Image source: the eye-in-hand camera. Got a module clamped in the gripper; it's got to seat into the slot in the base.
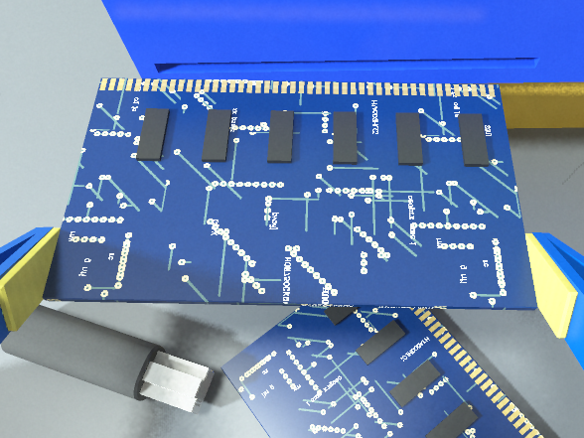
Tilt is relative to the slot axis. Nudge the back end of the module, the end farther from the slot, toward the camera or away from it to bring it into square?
Away from it
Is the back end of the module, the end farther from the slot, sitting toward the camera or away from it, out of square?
Toward the camera
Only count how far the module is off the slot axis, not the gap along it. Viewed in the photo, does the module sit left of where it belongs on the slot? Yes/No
Yes
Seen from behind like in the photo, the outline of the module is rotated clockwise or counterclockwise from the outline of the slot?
clockwise
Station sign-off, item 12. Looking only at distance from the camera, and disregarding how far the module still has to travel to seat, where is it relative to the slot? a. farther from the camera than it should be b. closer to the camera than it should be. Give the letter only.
b
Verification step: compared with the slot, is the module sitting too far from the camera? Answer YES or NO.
NO
